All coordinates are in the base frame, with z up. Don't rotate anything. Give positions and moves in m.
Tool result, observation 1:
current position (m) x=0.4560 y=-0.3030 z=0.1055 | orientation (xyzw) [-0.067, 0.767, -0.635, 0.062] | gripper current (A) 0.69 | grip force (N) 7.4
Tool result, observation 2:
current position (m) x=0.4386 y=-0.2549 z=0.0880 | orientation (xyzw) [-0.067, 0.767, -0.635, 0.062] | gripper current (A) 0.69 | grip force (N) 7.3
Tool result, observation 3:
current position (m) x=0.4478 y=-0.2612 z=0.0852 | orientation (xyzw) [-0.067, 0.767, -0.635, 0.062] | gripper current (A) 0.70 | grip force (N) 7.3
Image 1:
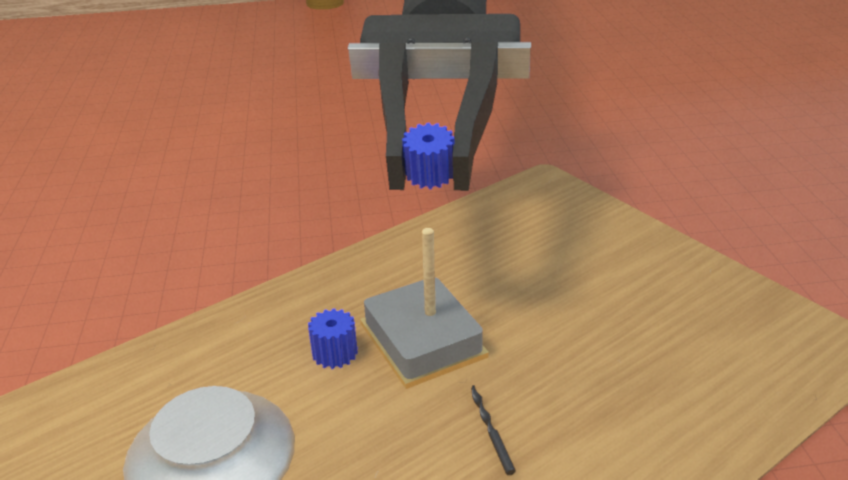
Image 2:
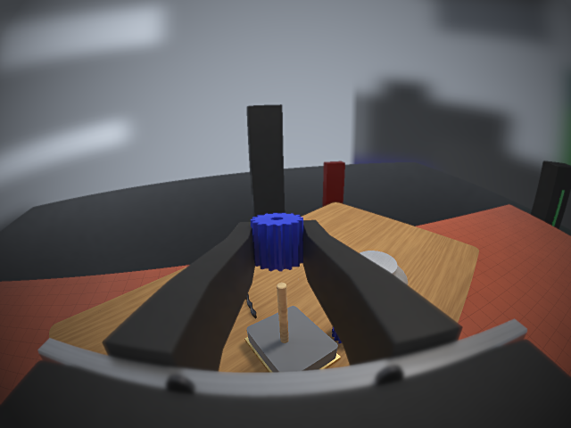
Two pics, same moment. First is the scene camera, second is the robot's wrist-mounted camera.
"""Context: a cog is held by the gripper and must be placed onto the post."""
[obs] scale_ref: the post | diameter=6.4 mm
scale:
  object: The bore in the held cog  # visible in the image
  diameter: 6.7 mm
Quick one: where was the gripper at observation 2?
x=0.4386 y=-0.2549 z=0.0880
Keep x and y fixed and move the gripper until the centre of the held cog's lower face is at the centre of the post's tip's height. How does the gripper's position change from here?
x=0.0000 y=0.0000 z=-0.0281
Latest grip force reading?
7.3 N
